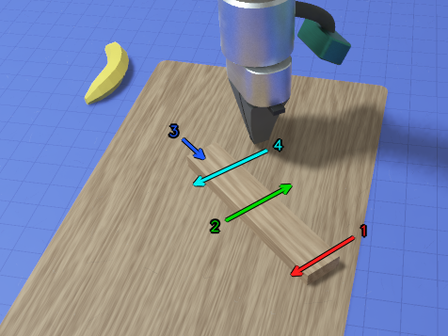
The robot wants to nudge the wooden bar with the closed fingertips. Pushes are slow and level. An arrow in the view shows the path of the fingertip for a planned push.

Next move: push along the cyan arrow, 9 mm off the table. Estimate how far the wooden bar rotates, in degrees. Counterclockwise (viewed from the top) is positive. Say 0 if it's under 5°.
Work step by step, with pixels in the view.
The push goes from [266, 150] to [195, 184].
In the view, it goes mostly left.
The center of mass is at [257, 207].
The push's line passes above the center of mass.
Pushing left, above the center of mass, turns it counterclockwise.
Answer: 29
